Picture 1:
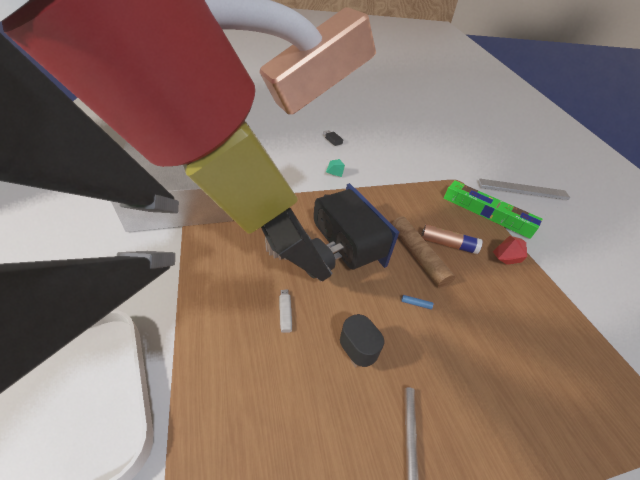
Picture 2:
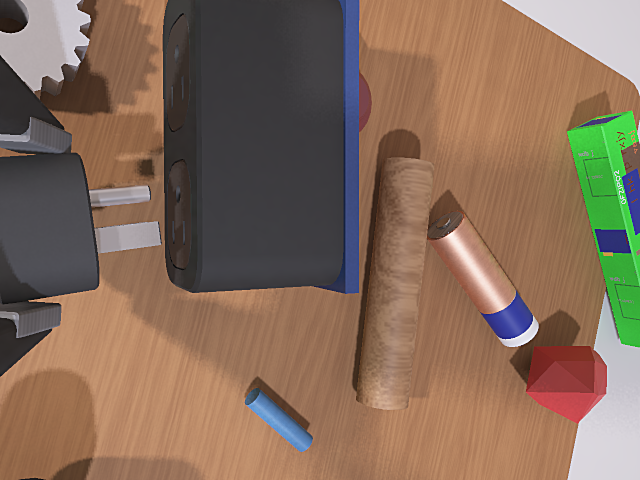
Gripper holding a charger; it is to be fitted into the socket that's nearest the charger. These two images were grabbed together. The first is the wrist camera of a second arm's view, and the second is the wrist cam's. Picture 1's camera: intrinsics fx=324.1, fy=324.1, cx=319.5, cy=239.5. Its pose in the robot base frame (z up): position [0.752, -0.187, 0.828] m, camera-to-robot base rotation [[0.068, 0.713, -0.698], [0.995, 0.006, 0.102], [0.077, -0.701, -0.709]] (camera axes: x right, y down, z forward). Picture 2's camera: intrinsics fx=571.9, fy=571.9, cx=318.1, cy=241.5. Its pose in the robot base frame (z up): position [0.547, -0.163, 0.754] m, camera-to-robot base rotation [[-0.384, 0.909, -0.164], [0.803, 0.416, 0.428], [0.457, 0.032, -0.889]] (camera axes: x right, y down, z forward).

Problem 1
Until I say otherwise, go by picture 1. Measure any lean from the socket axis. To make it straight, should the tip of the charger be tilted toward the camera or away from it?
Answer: The tip should be tilted 5° toward the camera.
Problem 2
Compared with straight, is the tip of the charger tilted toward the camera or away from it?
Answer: The tip is tilted 5° away from the camera.
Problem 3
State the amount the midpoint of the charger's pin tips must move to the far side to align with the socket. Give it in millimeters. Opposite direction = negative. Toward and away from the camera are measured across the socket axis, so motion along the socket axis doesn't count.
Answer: 3.5
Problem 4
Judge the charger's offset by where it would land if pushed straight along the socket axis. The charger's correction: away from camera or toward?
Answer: Away from the camera.
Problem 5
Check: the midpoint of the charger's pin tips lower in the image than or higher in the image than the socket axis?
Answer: Higher
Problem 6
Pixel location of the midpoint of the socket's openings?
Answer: (344, 247)
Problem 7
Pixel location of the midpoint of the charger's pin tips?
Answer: (337, 246)
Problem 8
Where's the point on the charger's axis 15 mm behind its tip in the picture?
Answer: (326, 252)
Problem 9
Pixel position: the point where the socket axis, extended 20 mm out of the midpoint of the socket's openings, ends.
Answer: (327, 253)
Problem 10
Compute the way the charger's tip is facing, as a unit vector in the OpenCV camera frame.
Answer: [0.80, -0.36, 0.47]
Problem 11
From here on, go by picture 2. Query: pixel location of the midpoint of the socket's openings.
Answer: (178, 214)
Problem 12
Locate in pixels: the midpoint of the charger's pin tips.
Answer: (152, 214)
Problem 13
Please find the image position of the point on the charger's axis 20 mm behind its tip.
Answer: (74, 222)
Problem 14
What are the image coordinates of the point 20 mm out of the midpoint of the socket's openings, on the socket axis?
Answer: (104, 214)
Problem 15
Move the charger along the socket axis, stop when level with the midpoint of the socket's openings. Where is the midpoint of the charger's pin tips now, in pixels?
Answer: (182, 214)
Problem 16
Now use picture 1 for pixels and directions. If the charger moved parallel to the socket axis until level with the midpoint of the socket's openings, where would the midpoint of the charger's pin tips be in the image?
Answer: (344, 244)
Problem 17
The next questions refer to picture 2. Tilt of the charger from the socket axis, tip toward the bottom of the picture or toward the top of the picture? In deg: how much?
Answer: Up, 7°
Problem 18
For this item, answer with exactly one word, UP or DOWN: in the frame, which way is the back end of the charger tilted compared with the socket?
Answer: DOWN
